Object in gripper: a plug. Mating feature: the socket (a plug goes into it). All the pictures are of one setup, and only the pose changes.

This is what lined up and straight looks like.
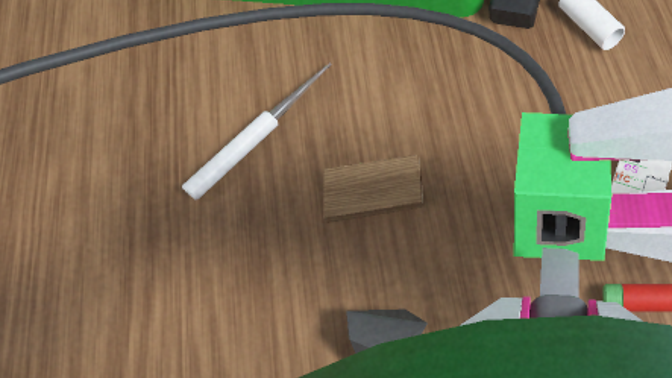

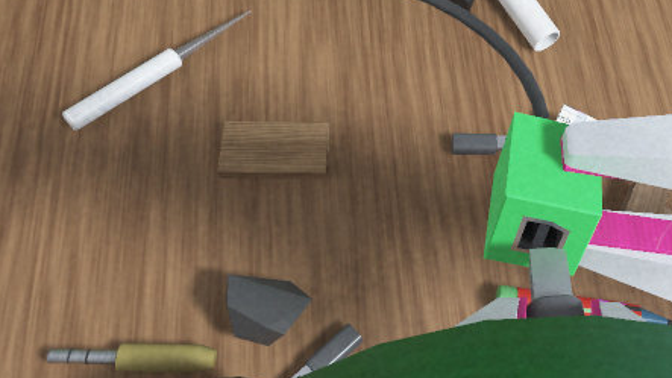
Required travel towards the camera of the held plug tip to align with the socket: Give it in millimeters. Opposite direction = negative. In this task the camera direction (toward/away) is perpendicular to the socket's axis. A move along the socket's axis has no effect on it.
1.5

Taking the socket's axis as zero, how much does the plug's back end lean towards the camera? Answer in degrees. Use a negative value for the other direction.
-1.8
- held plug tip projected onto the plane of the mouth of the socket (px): [547, 243]

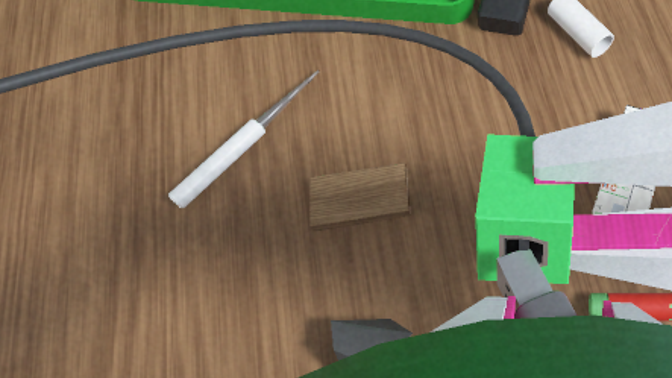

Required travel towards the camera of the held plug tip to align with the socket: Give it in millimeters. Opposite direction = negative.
-4.1

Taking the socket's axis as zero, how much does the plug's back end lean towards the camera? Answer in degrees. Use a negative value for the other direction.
-0.4
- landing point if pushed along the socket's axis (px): [515, 239]

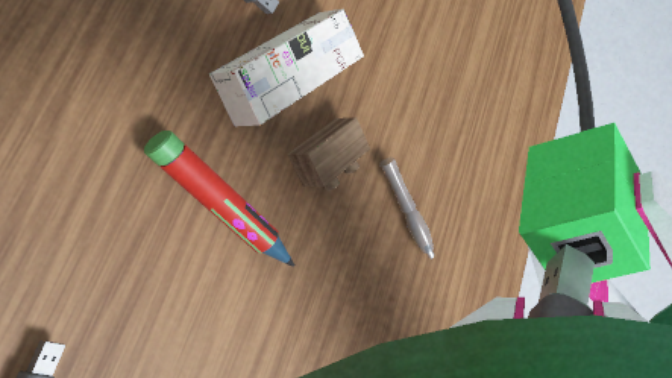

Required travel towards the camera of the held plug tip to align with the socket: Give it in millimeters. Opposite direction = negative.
1.8

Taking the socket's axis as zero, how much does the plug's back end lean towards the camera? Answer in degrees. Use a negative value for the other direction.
-0.8
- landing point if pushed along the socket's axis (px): [572, 257]

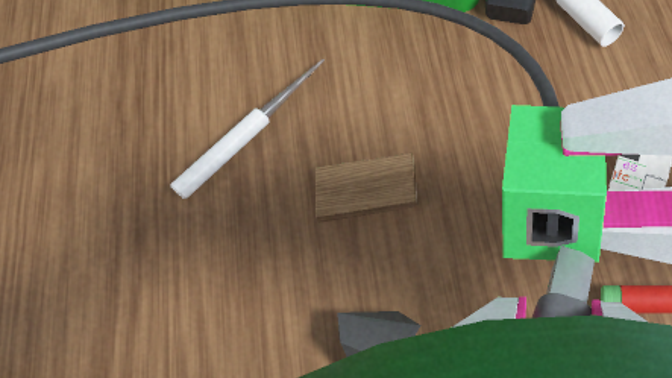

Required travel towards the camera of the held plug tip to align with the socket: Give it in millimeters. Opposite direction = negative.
8.1

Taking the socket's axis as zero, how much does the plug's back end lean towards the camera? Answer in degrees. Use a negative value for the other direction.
0.4
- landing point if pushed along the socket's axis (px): [573, 255]

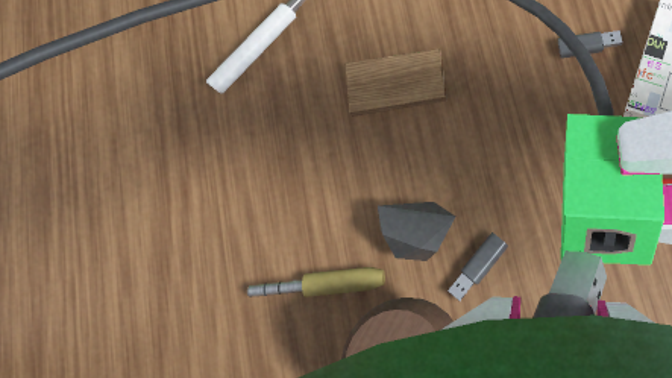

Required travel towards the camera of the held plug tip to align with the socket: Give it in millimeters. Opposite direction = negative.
-0.5

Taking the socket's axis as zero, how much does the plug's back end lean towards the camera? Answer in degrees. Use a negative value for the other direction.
15.0
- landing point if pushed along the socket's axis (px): [587, 240]

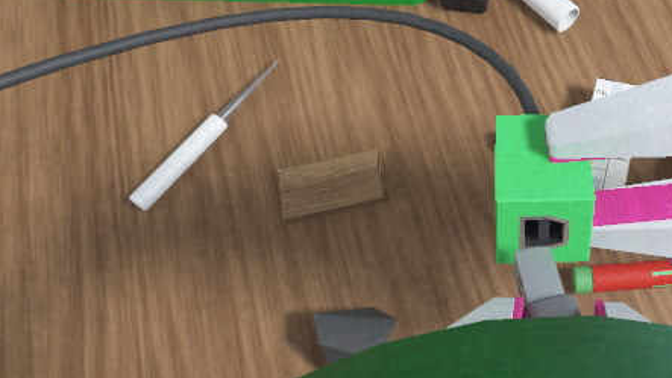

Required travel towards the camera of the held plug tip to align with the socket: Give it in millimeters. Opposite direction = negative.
0.2

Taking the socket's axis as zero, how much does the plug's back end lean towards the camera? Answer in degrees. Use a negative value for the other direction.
-4.9
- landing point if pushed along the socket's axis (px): [530, 234]

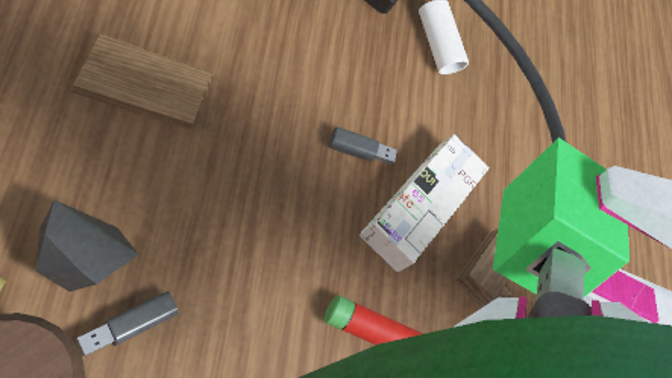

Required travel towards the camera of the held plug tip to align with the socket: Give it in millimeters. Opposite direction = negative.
-1.8

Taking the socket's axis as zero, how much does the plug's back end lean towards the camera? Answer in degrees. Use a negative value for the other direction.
1.4
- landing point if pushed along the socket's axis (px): [563, 260]
